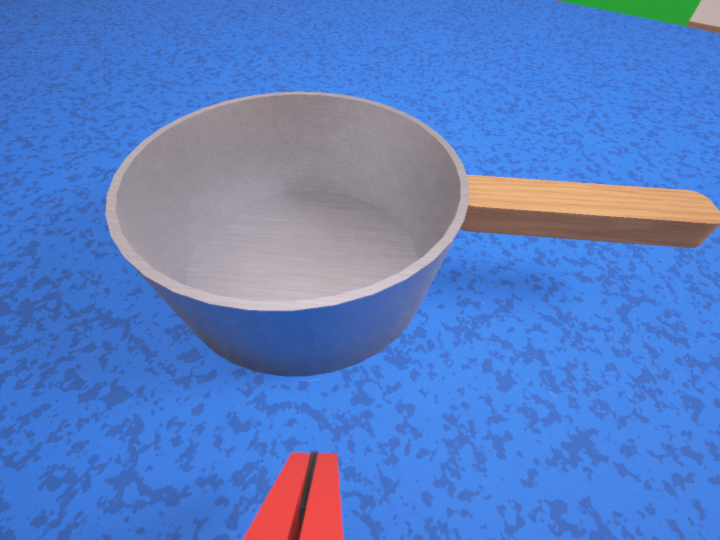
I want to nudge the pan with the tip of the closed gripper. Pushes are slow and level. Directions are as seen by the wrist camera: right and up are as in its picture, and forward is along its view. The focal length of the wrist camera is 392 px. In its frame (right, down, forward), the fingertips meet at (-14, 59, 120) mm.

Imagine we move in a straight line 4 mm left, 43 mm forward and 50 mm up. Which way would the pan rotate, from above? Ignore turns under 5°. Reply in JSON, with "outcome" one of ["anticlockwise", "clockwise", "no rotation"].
{"outcome": "no rotation"}

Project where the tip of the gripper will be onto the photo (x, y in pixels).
(317, 292)

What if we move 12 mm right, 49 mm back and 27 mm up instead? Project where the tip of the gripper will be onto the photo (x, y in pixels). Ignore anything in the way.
(347, 446)

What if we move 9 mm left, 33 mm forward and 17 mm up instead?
(302, 379)

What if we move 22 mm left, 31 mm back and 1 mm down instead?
(199, 535)

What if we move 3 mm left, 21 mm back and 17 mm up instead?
(293, 438)
